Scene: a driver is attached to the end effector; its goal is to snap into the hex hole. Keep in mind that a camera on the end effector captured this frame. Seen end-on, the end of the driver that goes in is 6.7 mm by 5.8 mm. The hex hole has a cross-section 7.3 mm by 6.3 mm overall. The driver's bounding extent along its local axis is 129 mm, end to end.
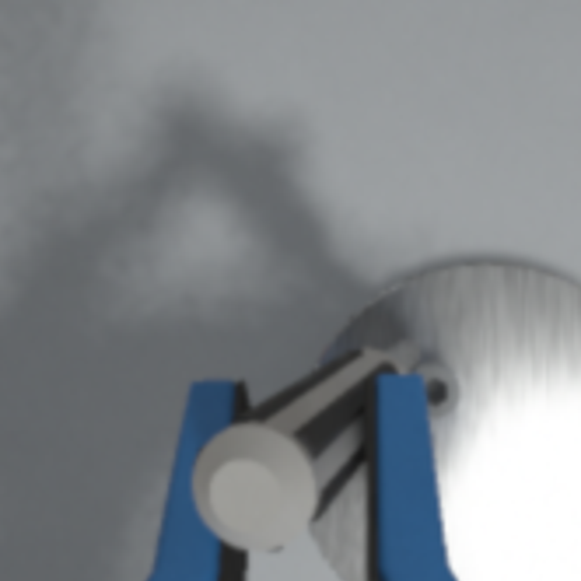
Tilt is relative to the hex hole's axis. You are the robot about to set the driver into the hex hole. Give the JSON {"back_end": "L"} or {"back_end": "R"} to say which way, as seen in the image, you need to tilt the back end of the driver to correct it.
{"back_end": "R"}
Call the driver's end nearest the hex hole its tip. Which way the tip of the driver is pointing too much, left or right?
It points too much to the right.
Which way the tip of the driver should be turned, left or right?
It should be turned to the left.
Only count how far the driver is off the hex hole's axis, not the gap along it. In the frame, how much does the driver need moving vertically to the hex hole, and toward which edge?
10 mm, toward the bottom edge
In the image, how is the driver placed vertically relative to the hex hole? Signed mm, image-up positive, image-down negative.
+10 mm
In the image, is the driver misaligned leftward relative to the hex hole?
Yes
